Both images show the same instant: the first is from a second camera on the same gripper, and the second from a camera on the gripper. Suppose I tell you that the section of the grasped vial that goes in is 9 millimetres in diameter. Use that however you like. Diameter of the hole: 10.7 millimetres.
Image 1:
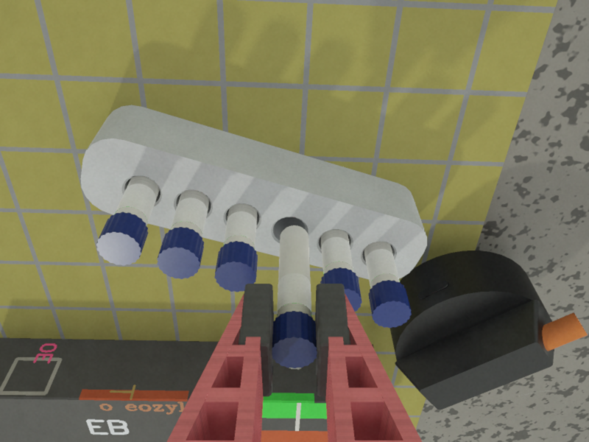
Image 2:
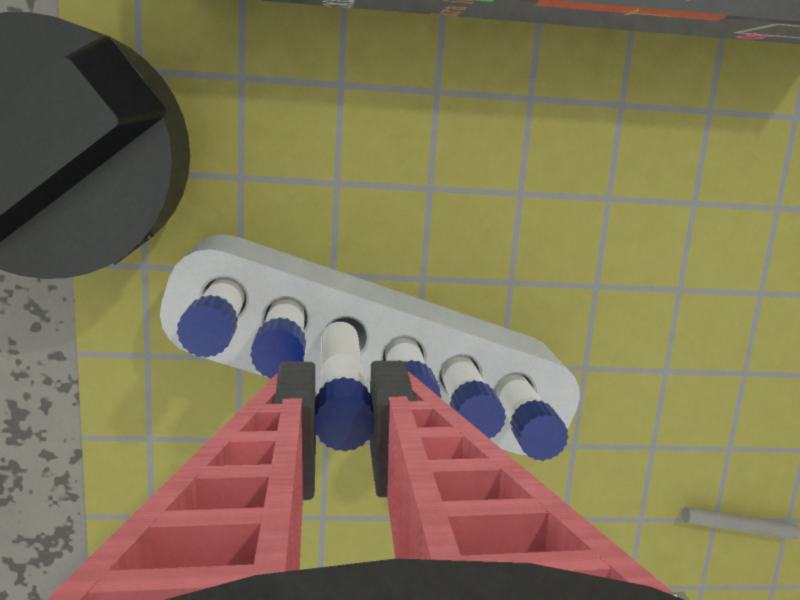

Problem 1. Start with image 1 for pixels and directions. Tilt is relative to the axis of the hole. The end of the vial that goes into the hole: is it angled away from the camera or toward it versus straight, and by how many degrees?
Away from the camera, 2°
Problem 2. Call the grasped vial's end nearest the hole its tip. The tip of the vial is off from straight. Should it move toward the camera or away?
toward
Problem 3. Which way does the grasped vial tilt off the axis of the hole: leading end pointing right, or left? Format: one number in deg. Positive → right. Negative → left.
1
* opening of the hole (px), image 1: (289, 231)
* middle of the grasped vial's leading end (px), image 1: (294, 235)
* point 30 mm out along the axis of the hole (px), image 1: (289, 299)
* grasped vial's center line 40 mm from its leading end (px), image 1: (294, 330)
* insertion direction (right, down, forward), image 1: [-0.01, -0.60, 0.80]
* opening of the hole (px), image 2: (345, 338)
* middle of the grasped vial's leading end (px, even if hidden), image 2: (339, 337)
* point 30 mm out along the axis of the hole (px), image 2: (348, 382)
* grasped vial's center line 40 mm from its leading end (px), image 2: (343, 407)
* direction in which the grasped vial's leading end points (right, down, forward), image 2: [-0.10, -0.28, 0.95]
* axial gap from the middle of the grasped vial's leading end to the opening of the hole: 1.5 mm
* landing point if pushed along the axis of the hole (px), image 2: (339, 336)
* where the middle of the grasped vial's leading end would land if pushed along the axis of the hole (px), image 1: (294, 233)
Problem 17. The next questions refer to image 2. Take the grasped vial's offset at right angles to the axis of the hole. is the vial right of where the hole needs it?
no
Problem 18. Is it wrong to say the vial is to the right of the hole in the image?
Yes
